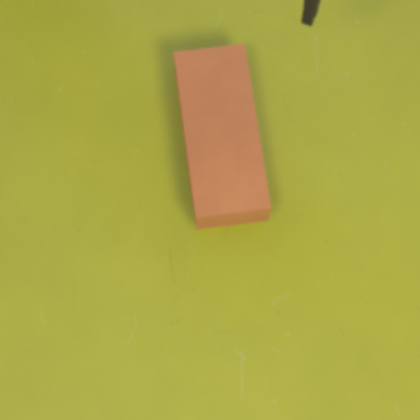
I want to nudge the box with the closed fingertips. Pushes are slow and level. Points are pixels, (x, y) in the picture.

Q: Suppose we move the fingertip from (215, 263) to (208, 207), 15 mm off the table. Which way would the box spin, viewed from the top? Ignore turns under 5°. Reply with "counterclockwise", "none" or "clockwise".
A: none
